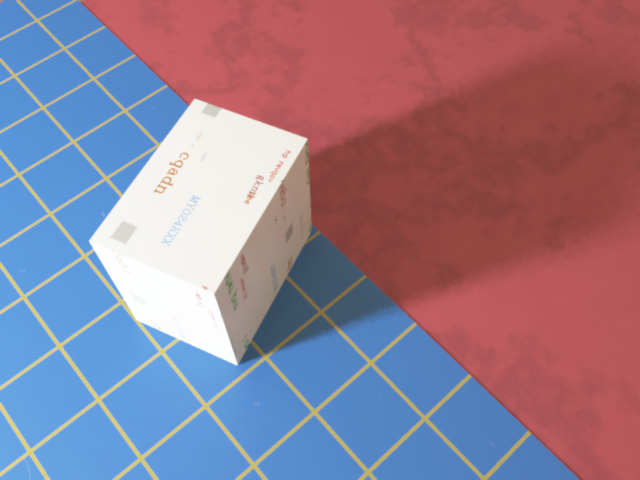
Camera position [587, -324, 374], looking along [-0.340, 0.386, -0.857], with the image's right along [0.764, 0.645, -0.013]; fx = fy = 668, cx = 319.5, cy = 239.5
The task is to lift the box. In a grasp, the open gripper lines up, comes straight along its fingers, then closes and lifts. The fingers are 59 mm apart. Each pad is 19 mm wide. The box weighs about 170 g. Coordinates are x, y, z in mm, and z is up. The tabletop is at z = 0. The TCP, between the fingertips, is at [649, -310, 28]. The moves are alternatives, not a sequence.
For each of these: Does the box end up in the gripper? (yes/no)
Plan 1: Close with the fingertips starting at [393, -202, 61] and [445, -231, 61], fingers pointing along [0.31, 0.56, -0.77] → no
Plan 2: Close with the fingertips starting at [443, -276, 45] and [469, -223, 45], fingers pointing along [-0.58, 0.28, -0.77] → no
